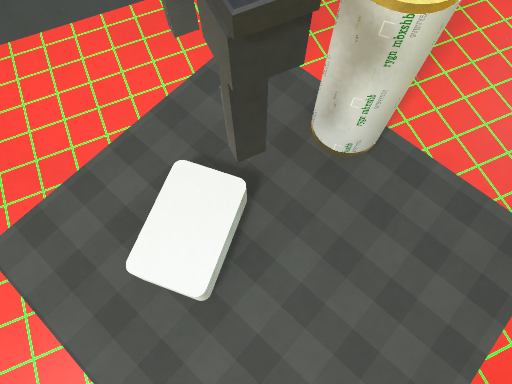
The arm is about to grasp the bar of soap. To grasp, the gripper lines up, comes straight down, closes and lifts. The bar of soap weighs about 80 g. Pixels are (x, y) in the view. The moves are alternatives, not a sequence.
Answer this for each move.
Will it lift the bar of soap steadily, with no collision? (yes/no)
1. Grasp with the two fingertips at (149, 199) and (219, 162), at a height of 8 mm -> no
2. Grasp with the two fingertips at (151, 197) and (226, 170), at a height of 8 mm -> no
